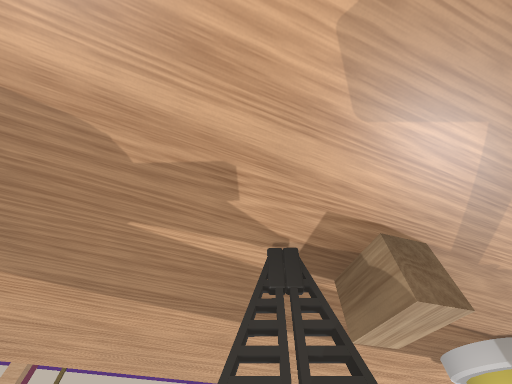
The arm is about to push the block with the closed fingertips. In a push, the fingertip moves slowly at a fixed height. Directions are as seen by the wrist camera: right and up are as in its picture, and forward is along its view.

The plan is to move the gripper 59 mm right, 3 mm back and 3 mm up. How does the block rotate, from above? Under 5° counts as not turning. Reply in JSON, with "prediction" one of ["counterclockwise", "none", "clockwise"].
{"prediction": "clockwise"}

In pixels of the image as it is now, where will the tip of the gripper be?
(395, 247)

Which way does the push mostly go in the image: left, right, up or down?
right

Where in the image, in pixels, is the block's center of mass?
(389, 292)
